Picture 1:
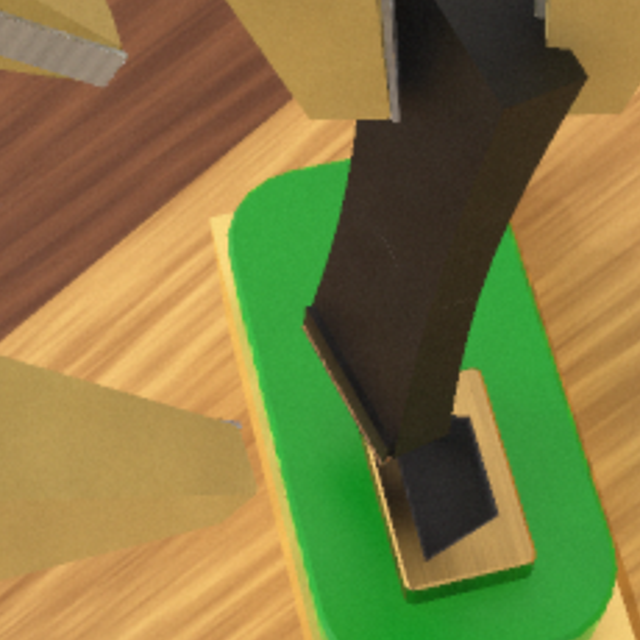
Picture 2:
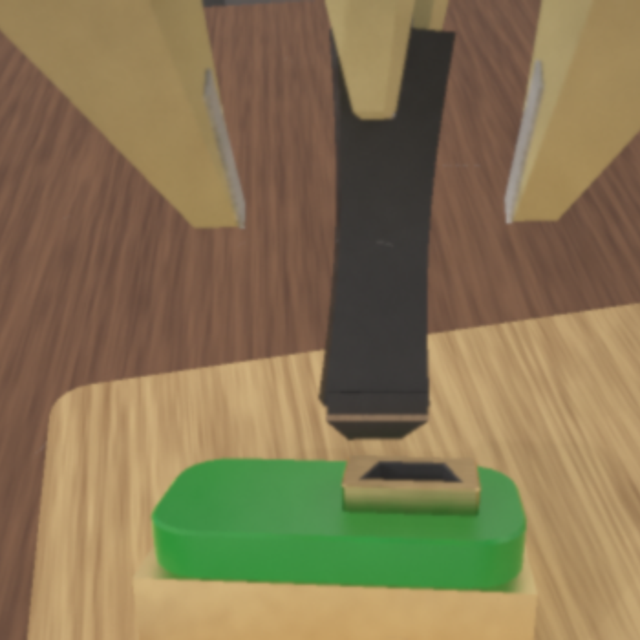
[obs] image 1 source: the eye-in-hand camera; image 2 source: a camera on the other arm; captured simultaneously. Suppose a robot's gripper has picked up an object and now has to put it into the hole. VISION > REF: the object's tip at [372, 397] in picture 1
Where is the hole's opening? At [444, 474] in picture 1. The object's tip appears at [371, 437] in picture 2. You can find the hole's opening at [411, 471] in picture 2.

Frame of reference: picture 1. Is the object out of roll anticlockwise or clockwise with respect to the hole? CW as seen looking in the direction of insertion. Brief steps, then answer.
Across its tip, its midline runs from [354, 405] to [389, 389]
Matched to the hole, that would run from [352, 400] to [391, 394]
So it's rolled about 14° anticlockwise
=> anticlockwise

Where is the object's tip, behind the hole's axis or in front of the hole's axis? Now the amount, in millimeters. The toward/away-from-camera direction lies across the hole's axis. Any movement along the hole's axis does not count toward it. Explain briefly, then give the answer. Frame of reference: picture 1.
Picture 1: tip at [372, 397], hole at [444, 474]
Picture 2: tip at [371, 437], hole at [411, 471]
Let g be the gap along the axis, d the offset away from picture 1's camera, and s the offset to the right in picture 1
s ≈ -9.8 mm
In picture 1 it looks 8.9 mm out along the axis: 0.39 g + 0.92 d + 0.06 s = 8.9
In picture 2 it looks 6.9 mm out along the axis: 0.92 g + 0.11 d + 0.37 s = 6.9
Solving: g = 10.8 mm, d = 5.8 mm
=> 5.8 mm behind

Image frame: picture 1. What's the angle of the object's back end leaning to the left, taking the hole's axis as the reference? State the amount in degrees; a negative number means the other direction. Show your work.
Tip at [372, 397]
50 mm back along its center line: [429, 173]
If it were straight, that would be at [367, 168]
The difference has a component of 61.9 px to the right
At about 10.42 px/mm, that's 61.9 / 10.42 = 5.9 mm
Its back end leans asin(5.9 / 50) = 7° that way, so its tip points to the left
=> -7
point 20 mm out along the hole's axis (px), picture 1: [450, 410]
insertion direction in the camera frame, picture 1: [-0.04, 0.34, 0.94]
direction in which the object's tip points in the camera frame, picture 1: [-0.15, 0.33, 0.93]
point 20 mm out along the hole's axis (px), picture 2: [413, 384]
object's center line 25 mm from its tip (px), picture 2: [377, 315]
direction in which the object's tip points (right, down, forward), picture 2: [-0.04, 0.96, 0.27]
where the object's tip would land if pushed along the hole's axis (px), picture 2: [371, 484]
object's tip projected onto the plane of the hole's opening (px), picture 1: [372, 432]

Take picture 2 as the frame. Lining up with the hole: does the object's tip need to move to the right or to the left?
right

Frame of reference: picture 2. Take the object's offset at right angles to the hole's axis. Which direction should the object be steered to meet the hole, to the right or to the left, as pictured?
It should be steered to the right.

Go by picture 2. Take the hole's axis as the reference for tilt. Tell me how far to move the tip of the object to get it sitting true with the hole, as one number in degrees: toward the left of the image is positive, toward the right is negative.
-2°
